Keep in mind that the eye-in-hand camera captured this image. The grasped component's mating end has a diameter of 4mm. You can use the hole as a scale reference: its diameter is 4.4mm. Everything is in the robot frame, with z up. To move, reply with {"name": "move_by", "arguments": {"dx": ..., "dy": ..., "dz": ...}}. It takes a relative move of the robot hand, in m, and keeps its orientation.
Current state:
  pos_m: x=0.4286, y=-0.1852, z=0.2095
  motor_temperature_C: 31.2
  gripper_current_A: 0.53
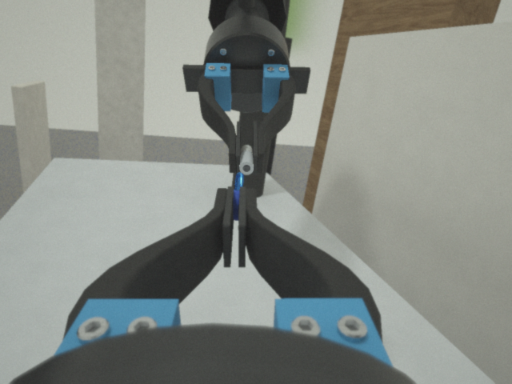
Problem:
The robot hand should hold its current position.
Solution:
{"name": "move_by", "arguments": {"dx": 0.0000, "dy": 0.0000, "dz": 0.0000}}
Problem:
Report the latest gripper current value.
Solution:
0.53 A
